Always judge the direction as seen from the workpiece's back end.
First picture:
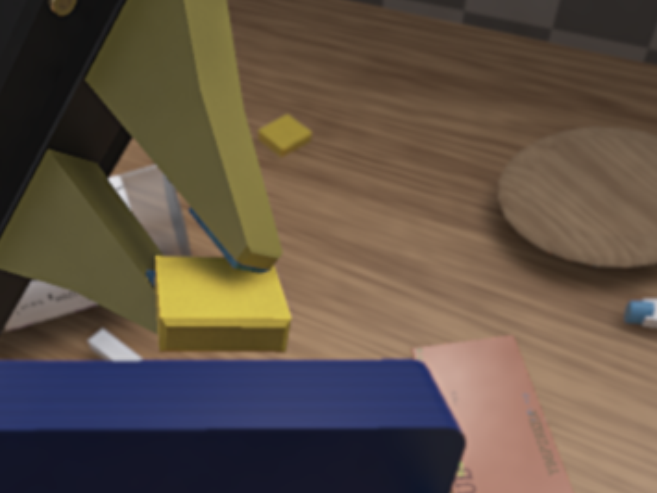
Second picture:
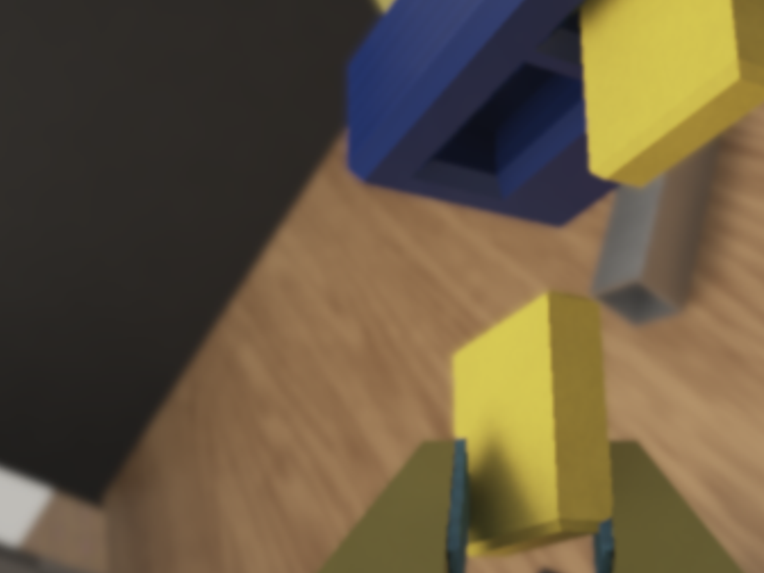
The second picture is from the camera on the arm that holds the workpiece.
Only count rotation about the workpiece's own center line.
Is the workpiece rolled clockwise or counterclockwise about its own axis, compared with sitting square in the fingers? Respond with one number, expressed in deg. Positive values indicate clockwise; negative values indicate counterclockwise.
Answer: 30

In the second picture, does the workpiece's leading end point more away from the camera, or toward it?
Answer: away
